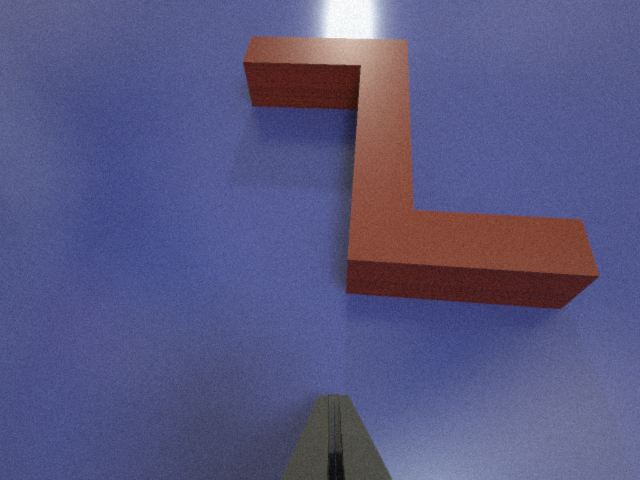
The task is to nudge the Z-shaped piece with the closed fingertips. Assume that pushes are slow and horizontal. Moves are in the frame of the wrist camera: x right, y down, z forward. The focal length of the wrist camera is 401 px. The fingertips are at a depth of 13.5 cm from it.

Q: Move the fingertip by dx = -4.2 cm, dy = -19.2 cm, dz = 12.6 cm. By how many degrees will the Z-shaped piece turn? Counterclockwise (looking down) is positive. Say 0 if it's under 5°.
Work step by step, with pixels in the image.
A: The push goes from [333, 411] to [263, 33].
In the image, it goes mostly up.
The center of mass is at [380, 150].
The push's line passes left of the center of mass.
Pushing up, left of the center of mass, turns it clockwise.
Answer: -19
